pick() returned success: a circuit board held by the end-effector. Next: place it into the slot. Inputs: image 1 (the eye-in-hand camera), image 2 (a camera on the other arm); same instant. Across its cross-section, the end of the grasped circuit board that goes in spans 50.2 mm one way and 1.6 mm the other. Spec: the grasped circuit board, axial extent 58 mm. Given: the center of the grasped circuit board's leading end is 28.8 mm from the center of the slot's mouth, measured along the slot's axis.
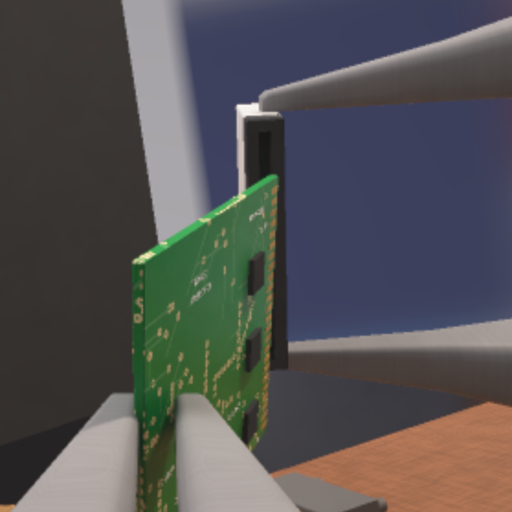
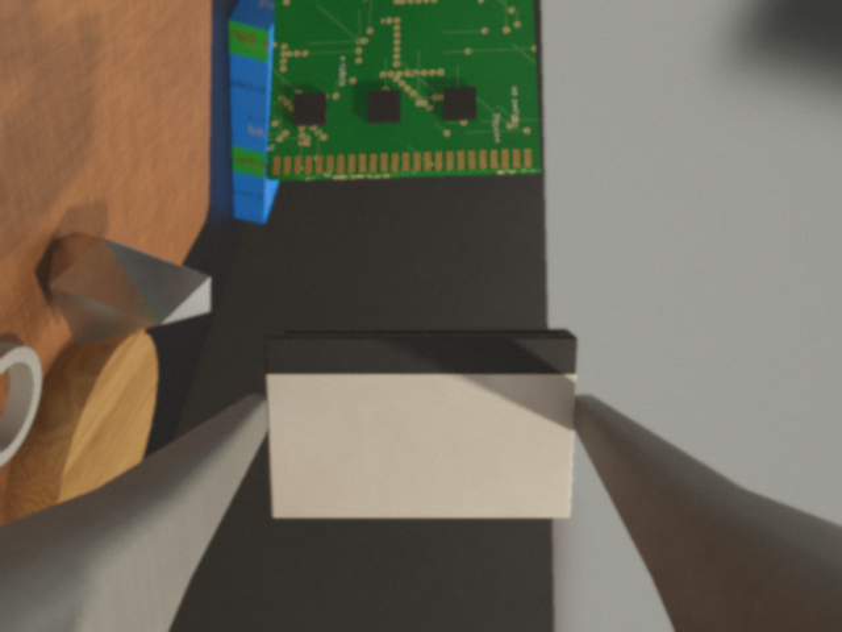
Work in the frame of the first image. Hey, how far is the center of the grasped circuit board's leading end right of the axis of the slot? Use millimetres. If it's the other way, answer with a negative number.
-3
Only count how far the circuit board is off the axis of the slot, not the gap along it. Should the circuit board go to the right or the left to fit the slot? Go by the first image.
It should go to the right.
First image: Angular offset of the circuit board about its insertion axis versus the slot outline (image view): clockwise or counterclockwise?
clockwise
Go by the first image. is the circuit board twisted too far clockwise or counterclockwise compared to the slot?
clockwise
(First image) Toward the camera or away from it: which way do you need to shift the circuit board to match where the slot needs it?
Toward
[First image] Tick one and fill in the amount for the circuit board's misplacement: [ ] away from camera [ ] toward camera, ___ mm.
Away from camera, 3 mm
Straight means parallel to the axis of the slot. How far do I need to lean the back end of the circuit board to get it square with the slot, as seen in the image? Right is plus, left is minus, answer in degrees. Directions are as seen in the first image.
20°
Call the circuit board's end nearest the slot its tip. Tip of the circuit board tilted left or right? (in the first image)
Right
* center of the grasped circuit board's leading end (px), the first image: [268, 308]
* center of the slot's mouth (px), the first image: [267, 250]
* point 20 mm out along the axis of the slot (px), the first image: [276, 276]
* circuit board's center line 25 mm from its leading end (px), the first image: [224, 356]
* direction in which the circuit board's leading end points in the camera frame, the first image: [0.41, -0.30, 0.86]
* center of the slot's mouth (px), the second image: [421, 332]
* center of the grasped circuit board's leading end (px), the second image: [401, 175]
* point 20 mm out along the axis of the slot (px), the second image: [421, 224]
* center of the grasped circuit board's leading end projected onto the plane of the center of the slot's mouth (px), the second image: [402, 329]
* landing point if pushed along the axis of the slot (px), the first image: [256, 266]
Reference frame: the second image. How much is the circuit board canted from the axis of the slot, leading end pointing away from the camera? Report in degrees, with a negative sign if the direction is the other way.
-21
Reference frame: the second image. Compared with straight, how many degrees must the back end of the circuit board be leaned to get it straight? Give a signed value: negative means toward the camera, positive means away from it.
-21°
